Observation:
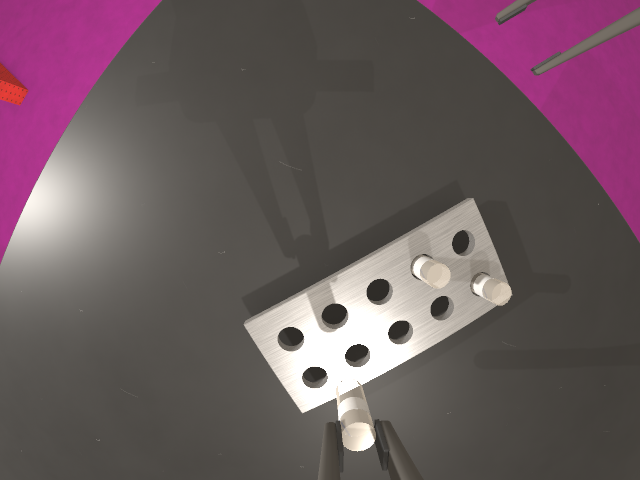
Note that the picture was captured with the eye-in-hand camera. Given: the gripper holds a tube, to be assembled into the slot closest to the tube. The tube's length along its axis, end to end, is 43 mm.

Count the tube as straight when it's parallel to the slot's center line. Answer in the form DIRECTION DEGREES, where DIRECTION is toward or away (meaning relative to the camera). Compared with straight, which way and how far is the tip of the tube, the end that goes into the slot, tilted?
away 7
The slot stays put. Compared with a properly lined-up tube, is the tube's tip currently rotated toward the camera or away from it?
The tip is rotated 7° away from the camera.
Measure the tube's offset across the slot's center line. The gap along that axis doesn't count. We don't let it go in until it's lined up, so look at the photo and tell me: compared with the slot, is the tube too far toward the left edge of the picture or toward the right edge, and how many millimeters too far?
Toward the left edge, 9.0 mm
